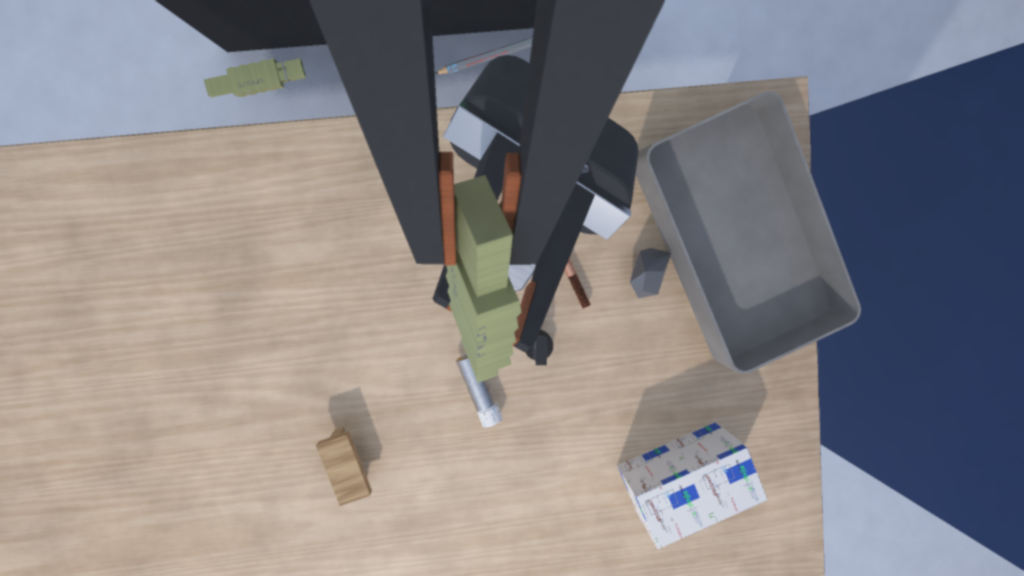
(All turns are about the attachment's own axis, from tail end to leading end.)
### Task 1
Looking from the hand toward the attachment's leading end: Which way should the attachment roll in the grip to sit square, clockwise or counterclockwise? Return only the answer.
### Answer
clockwise

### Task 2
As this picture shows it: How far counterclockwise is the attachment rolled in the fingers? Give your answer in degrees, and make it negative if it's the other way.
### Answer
+20

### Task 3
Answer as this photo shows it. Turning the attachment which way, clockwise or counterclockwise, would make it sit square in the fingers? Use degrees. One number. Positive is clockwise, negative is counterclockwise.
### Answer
+20
